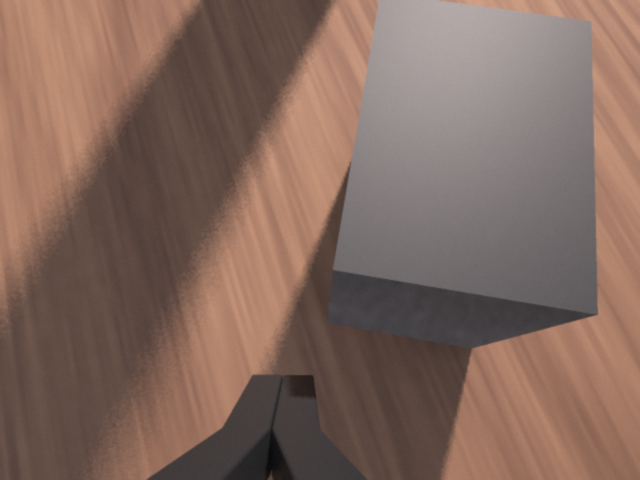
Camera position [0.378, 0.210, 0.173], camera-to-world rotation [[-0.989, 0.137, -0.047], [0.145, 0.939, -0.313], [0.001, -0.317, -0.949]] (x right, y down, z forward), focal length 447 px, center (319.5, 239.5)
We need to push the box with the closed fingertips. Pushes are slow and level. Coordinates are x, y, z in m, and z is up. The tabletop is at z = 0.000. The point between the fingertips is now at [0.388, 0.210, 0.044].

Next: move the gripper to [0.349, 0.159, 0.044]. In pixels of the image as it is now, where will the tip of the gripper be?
[388, 204]

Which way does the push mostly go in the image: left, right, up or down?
up

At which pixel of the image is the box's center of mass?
[434, 200]

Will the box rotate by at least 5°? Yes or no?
Yes

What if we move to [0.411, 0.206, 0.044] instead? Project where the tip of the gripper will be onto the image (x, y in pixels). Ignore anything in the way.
[198, 393]

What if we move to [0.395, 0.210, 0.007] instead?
[272, 396]

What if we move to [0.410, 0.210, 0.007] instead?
[228, 402]

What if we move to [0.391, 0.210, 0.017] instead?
[280, 394]

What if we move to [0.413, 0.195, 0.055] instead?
[178, 347]

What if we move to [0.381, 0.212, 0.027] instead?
[310, 397]

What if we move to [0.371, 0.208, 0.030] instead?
[340, 379]
